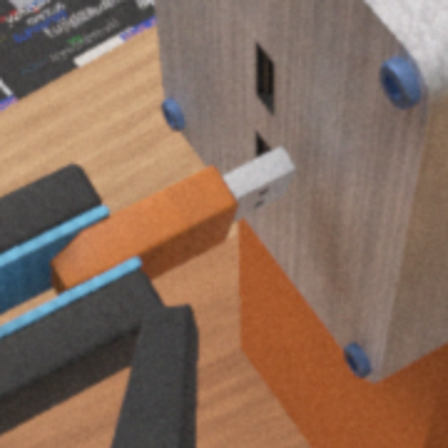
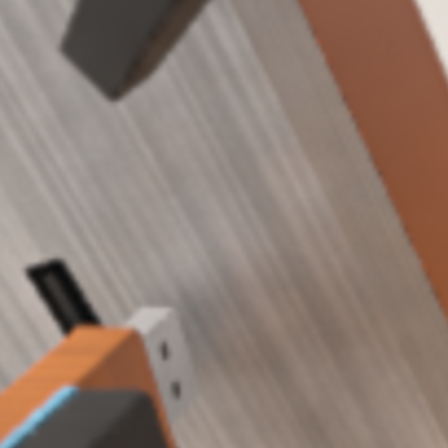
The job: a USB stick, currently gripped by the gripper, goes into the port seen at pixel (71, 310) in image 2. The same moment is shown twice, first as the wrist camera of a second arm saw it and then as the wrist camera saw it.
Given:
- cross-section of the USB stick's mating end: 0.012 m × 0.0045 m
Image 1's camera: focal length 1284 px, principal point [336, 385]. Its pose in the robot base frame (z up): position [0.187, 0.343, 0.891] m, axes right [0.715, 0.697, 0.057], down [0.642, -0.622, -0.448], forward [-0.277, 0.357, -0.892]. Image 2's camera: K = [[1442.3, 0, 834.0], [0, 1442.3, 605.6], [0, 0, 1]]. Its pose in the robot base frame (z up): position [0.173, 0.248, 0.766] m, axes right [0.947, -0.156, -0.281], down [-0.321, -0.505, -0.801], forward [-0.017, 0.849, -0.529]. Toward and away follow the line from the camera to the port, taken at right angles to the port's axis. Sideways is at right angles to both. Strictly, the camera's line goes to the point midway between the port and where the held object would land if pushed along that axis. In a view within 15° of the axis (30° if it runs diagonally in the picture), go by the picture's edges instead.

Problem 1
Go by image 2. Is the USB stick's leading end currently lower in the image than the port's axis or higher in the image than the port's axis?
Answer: Lower

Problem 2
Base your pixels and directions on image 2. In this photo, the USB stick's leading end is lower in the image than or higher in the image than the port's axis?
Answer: Lower

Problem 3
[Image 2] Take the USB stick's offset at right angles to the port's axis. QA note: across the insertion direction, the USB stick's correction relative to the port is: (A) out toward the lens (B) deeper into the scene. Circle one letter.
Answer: B

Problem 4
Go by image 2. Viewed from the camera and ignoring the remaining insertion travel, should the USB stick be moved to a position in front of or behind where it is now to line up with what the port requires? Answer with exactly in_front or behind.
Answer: behind

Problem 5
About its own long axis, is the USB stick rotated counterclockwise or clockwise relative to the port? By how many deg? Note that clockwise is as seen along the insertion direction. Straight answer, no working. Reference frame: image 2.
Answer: Clockwise, 15 degrees
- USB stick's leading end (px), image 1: [283, 171]
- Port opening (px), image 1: [265, 79]
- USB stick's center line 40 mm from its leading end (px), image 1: [66, 283]
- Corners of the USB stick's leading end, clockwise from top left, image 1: [282, 144], [297, 168], [284, 196], [270, 174]
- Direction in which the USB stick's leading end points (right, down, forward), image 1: [0.83, -0.48, 0.29]
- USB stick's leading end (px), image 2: [171, 351]
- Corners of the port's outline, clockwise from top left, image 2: [25, 269], [61, 259], [116, 349], [81, 359]
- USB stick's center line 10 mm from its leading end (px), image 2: [137, 385]
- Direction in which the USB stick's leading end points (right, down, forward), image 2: [0.04, -0.56, 0.83]
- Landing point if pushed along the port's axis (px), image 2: [185, 337]
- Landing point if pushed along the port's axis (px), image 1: [305, 160]

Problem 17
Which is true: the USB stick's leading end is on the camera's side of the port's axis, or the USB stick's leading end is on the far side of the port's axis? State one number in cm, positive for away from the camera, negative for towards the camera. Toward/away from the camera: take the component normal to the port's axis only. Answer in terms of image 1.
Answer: -0.1
